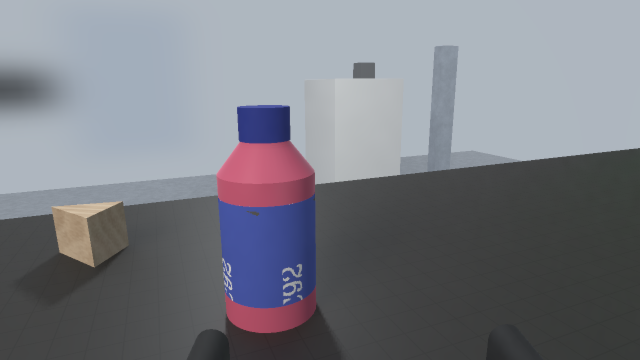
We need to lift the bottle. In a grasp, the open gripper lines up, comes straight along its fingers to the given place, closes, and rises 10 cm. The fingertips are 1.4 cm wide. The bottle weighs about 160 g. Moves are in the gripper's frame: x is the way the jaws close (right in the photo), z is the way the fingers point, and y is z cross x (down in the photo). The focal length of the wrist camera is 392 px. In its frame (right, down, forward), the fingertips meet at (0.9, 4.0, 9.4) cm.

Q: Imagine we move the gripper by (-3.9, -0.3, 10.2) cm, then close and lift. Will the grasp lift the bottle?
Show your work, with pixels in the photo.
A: Open fingertips: (192, 207) and (317, 206)
Their height above the table: 7.2 cm
Way in: clear.
Between the pads: nothing. They close 0.2 cm short of it.
Answer: No
